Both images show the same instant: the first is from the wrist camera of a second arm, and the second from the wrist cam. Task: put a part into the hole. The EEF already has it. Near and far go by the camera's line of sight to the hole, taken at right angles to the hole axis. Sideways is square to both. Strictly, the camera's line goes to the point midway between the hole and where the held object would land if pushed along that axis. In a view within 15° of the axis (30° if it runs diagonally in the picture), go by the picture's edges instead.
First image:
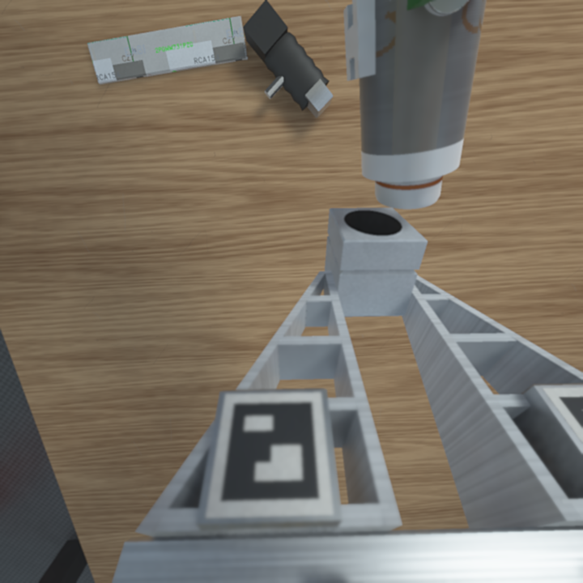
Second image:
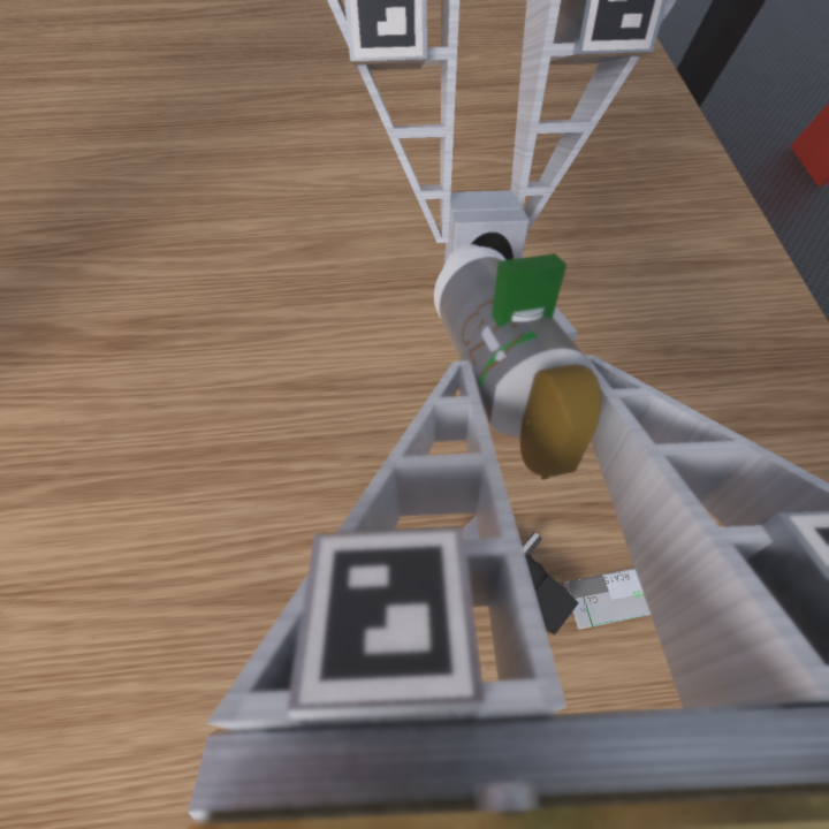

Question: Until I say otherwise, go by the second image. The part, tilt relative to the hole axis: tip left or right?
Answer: Left
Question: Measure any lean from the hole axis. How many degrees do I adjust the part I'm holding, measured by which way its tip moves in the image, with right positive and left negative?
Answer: 10°
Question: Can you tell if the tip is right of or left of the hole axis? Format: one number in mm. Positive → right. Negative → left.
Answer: -6.7
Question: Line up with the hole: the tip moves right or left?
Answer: Right
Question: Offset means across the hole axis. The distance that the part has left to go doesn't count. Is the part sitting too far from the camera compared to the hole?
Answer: No
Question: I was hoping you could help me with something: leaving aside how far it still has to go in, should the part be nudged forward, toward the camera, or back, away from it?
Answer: back
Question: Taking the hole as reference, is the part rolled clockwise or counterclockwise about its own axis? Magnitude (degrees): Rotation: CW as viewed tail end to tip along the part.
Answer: Counterclockwise, 1 degree
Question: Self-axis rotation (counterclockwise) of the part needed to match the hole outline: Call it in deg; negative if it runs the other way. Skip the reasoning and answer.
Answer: -1
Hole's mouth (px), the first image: [372, 221]
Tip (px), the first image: [405, 196]
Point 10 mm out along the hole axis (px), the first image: [378, 182]
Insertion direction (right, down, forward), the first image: [0.00, 0.82, 0.57]
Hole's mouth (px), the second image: [487, 266]
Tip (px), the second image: [464, 278]
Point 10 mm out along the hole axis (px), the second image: [493, 284]
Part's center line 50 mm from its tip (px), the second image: [544, 406]
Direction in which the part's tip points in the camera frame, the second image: [-0.21, -0.72, 0.66]
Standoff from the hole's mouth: 6.7 mm
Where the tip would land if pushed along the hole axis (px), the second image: [461, 266]
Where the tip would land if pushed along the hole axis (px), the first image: [399, 221]
